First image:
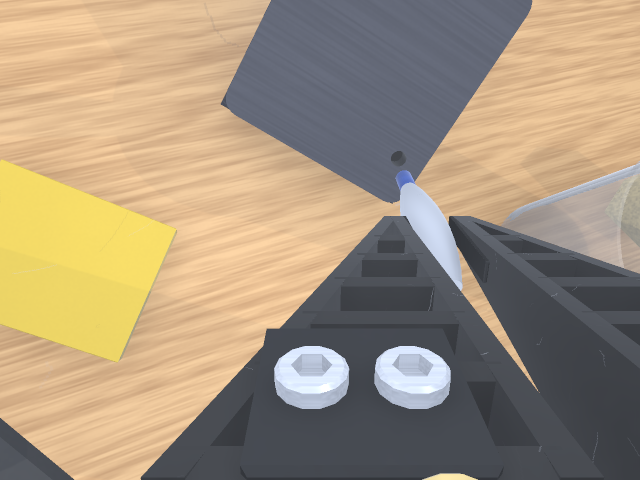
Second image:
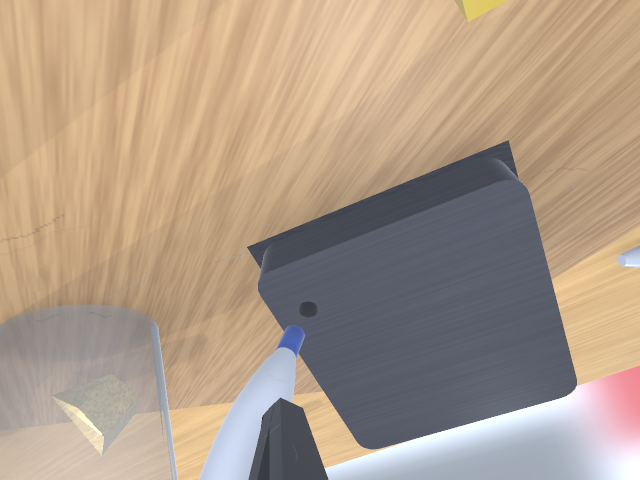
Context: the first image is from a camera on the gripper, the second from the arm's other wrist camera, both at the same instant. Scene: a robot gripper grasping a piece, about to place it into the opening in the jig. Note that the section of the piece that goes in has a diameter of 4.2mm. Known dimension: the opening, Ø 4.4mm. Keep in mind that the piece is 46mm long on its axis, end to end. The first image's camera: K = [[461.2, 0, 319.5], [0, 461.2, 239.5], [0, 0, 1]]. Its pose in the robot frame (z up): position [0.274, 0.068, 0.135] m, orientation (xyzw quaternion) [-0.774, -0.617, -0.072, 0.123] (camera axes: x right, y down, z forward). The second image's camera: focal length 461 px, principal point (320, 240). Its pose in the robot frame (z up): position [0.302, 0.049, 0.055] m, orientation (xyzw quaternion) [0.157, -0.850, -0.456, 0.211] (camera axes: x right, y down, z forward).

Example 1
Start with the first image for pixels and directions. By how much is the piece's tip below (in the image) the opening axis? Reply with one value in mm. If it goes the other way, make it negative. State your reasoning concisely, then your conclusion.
Tip at (403, 177), opening at (398, 158)
Gap along the axis ≈ 9.6 mm
Pushed straight in, it lands at (397, 169)
Its miss has a component of 10.3 px down in the image
Scale that way ≈ 3.48 px/mm
Offset = 10.3 / 3.48 = 3.0 mm
Answer: 3.0
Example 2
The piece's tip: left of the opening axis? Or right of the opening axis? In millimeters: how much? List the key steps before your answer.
Tip at (403, 177), opening at (398, 158)
Gap along the axis ≈ 9.6 mm
Pushed straight in, it lands at (397, 169)
Its miss has a component of 0.2 px left
Scale that way ≈ 3.51 px/mm
Offset = 0.2 / 3.51 = 0.1 mm
Answer: 0.1 mm left
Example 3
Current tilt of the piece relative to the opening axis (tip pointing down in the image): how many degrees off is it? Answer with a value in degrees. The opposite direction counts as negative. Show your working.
Tip at (403, 177)
30 mm back along its center line: (431, 240)
If it were straight, that would be at (427, 212)
The difference has a component of 29.3 px down in the image
At about 4.5 px/mm, that's 29.3 / 4.5 = 6.5 mm
Its back end leans asin(6.5 / 30) = 13° that way, so its tip points up in the image
Answer: -13
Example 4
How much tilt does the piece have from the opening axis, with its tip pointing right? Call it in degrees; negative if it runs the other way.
-3
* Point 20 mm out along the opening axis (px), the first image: (411, 175)
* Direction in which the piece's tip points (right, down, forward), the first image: [-0.05, -0.56, 0.83]
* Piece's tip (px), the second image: (295, 333)
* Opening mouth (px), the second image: (308, 309)
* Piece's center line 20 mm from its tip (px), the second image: (263, 407)
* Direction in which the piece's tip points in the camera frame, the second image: [0.21, -0.42, 0.88]
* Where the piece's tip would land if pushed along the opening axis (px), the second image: (297, 303)
